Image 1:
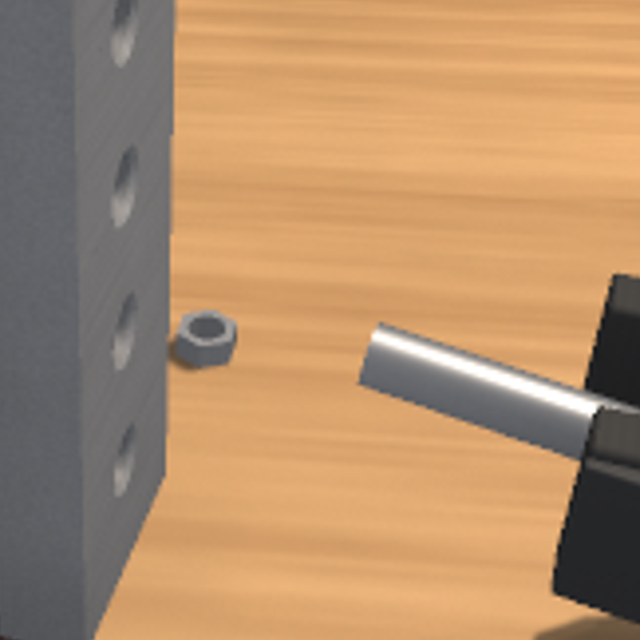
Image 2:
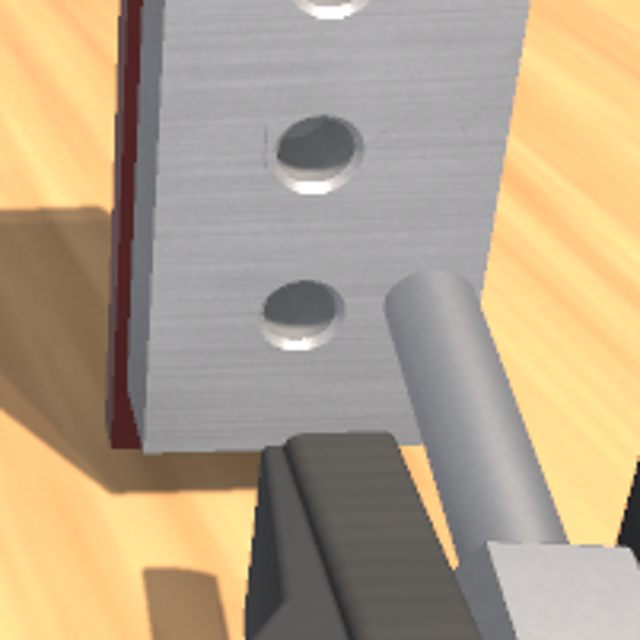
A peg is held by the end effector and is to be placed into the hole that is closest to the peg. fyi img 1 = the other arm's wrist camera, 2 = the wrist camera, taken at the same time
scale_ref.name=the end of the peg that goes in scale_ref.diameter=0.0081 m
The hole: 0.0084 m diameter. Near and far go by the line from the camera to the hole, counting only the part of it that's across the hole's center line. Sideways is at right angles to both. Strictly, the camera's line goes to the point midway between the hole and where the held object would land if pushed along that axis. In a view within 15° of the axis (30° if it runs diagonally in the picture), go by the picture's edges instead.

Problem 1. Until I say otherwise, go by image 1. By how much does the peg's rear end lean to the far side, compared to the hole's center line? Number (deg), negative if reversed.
0
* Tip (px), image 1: (369, 353)
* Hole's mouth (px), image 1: (125, 331)
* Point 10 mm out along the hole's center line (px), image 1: (201, 346)
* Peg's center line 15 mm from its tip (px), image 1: (488, 394)
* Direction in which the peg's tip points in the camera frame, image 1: [-0.92, -0.31, 0.25]
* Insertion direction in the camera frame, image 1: [-0.95, -0.18, 0.25]
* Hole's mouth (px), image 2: (317, 155)
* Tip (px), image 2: (430, 303)
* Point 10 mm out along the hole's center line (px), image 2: (344, 204)
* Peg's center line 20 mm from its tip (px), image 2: (487, 474)
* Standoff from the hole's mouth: 30.9 mm
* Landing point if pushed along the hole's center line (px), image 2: (335, 133)
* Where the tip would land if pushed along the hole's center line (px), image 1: (129, 307)
